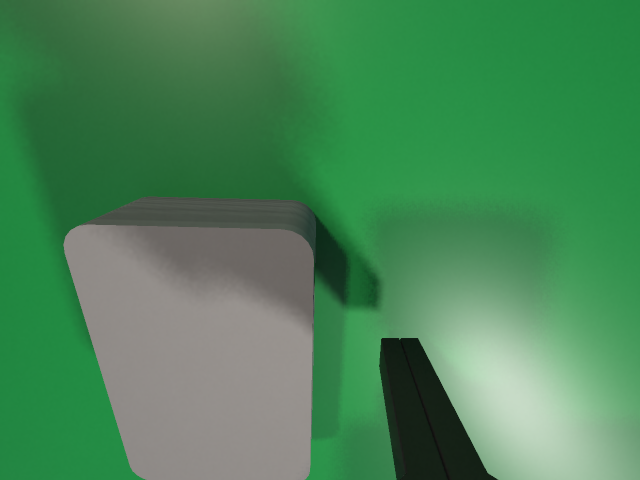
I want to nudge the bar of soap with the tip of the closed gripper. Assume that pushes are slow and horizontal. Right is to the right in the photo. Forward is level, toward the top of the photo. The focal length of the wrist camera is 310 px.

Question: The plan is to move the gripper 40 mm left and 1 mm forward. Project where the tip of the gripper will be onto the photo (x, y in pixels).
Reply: (258, 349)

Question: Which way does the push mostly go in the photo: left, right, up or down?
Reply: left

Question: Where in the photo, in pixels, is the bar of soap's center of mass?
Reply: (221, 346)

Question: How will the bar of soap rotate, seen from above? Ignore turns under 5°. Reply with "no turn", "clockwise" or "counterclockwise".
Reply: no turn
